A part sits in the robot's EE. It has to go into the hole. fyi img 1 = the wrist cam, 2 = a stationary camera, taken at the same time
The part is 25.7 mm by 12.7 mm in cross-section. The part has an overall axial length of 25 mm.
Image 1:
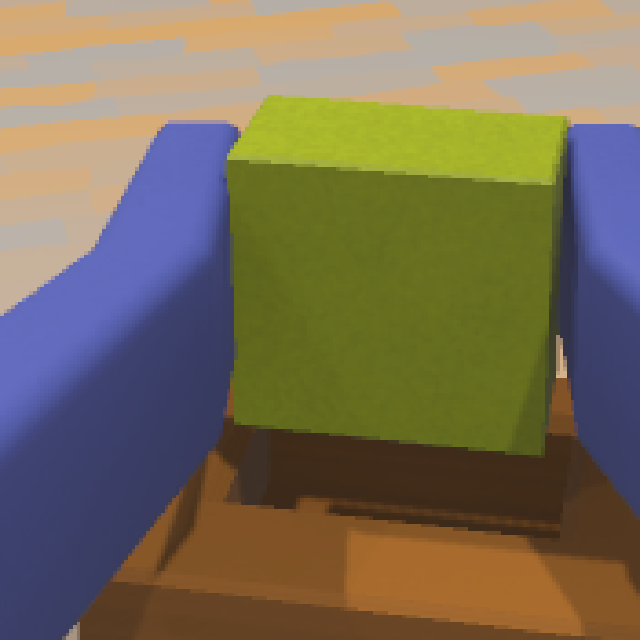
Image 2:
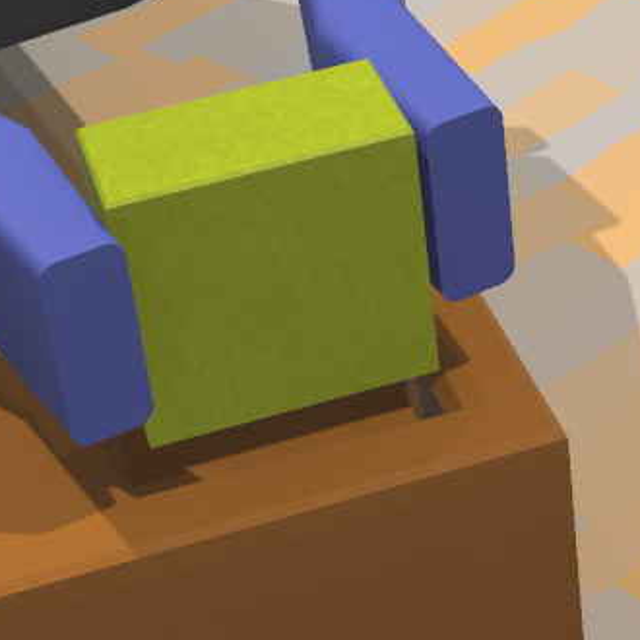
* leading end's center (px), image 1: (400, 400)
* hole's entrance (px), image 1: (403, 456)
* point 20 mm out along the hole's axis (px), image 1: (405, 249)
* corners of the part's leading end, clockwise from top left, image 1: (272, 347), (556, 375), (542, 459), (234, 427)
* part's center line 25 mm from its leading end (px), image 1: (402, 135)
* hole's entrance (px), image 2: (270, 395)
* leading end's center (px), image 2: (277, 369)
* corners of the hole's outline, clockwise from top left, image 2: (102, 387), (394, 310), (444, 403), (135, 488)
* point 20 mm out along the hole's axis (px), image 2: (241, 210)
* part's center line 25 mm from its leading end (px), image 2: (241, 128)
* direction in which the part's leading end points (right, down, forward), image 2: [0.10, 0.85, 0.51]
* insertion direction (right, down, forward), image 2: [0.11, 0.86, 0.50]
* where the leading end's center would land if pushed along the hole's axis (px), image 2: (283, 406)
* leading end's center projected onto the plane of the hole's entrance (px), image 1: (400, 441)
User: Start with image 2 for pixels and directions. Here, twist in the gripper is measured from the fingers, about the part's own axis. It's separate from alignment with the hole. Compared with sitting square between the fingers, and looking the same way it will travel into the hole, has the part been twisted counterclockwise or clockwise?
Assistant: clockwise
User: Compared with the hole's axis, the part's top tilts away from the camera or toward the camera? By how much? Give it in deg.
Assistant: 0°
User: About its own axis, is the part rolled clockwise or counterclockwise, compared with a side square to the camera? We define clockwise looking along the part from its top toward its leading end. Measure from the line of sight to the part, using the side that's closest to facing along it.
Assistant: counterclockwise
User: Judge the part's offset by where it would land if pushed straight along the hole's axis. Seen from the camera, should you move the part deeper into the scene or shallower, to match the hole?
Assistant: Deeper
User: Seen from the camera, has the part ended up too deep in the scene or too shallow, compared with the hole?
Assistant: Too shallow
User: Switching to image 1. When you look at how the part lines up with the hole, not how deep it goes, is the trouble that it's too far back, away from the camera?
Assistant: Yes
